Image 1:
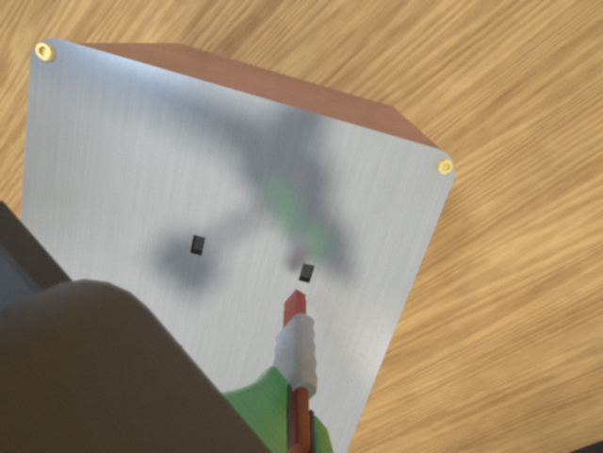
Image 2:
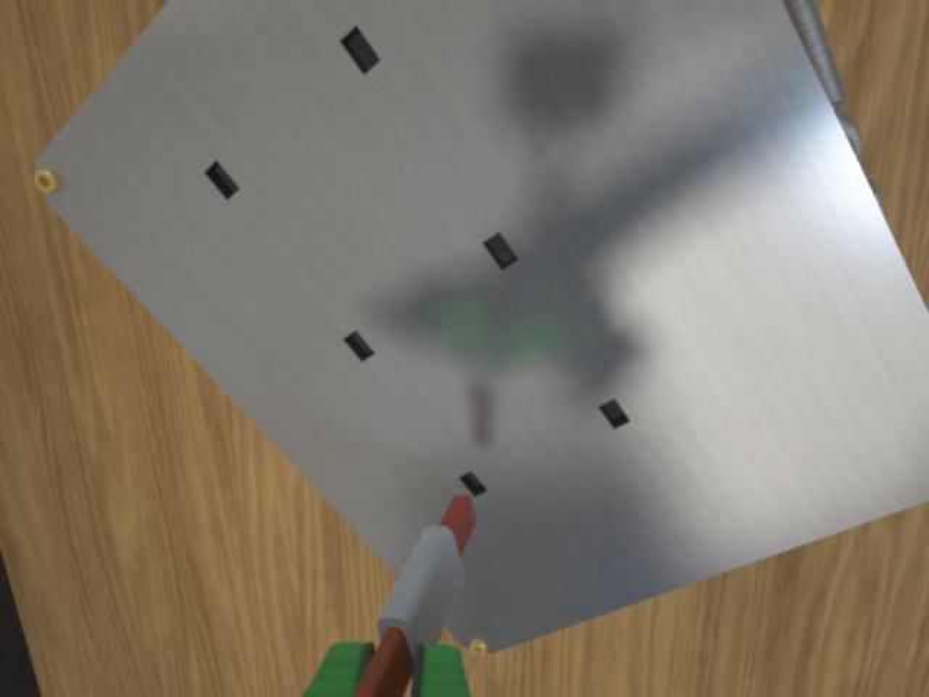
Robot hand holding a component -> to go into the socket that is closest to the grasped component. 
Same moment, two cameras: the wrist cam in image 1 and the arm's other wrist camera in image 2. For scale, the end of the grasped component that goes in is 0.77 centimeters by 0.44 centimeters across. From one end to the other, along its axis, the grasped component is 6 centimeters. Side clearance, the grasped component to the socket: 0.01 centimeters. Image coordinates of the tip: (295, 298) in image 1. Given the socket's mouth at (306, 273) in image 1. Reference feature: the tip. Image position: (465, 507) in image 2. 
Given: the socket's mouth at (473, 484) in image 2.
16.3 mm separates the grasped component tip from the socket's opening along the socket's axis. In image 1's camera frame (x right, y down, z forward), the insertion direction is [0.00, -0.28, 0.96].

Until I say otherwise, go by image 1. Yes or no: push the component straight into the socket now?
No. Tilt the component's back end 8° nearer to the camera, pivoting on its tip. Turn it 21° anticlockwise, as seen from its back end. Shift the component 0.45 cm to the right and 0.32 cm nearer to the camera. Then push it straight in.
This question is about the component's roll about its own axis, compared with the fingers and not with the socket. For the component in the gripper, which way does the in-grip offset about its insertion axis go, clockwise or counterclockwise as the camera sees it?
counterclockwise
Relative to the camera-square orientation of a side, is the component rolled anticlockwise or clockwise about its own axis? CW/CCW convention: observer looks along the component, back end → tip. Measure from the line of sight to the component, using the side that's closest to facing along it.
Clockwise
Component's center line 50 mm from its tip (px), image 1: (292, 416)
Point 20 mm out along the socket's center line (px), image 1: (307, 295)
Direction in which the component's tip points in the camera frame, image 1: [-0.01, -0.41, 0.91]
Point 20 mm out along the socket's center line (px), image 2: (462, 533)
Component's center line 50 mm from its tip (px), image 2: (390, 672)
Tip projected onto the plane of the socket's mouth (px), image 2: (474, 469)
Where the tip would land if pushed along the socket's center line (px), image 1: (295, 280)
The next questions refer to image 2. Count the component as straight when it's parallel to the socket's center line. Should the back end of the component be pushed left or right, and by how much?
Right, 8°
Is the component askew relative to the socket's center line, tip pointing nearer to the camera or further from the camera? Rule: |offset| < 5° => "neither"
neither
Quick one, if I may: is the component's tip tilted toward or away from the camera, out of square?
Away
